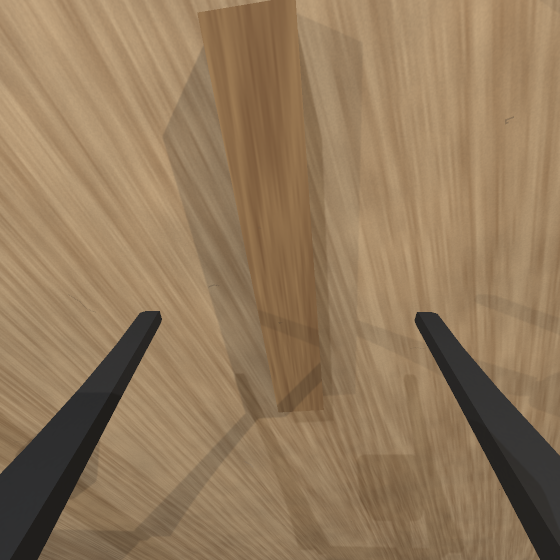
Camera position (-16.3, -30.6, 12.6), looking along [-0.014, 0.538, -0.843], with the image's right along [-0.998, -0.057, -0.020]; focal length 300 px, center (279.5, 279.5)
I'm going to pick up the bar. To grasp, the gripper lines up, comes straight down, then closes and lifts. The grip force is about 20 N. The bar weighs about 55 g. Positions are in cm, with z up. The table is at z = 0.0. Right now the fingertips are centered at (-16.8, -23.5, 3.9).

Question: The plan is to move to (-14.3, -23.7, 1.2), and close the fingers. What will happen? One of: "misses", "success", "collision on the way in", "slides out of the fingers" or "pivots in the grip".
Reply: success

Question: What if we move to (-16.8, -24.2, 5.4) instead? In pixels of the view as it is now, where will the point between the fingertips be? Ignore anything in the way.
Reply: (288, 329)

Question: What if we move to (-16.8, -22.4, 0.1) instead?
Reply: (285, 285)

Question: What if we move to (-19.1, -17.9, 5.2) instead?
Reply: (329, 437)

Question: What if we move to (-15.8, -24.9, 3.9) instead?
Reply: (261, 282)
